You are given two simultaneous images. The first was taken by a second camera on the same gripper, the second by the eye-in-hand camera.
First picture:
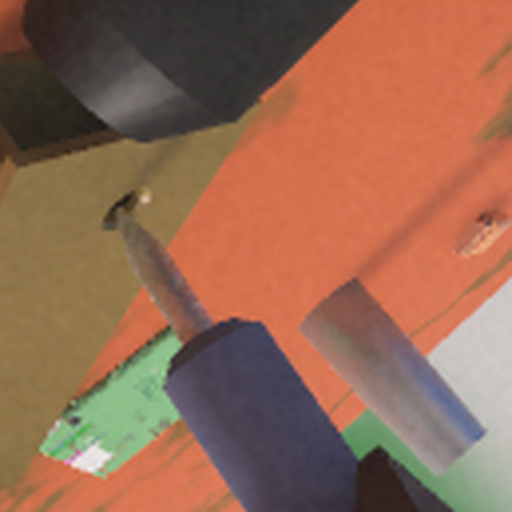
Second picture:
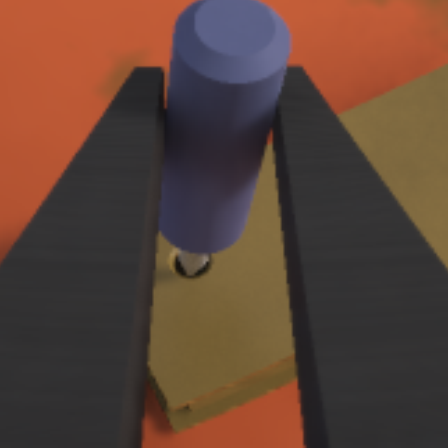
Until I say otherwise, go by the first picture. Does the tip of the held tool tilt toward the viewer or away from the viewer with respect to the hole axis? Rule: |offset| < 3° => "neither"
neither

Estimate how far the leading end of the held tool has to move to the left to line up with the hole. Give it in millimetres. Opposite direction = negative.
-0.7

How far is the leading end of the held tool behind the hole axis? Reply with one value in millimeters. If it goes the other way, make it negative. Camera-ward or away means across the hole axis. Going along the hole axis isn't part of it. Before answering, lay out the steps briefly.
The first picture: tip at (116, 208), hole at (126, 209)
The second picture: tip at (189, 274), hole at (190, 260)
Let g be the gap along the axis, d the offset away from the first picture's camera, and s the offset to the right in the first picture
s ≈ -0.7 mm
In the first picture it looks -0.8 mm out along the axis: 0.93 g + 0.37 d = -0.8
In the second picture it looks -2.2 mm out along the axis: 0.45 g + 0.82 d + 0.34 s = -2.2
Solving: g = 0.1 mm, d = -2.5 mm
Answer: -2.5

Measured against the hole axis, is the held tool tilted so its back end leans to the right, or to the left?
left
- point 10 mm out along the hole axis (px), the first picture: (181, 276)
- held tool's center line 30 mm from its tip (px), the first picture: (270, 440)
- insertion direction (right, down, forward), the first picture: [-0.66, -0.70, 0.27]
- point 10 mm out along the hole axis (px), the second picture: (188, 230)
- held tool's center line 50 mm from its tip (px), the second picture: (224, 83)
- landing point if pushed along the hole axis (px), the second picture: (189, 275)
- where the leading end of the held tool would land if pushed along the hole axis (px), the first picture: (115, 207)
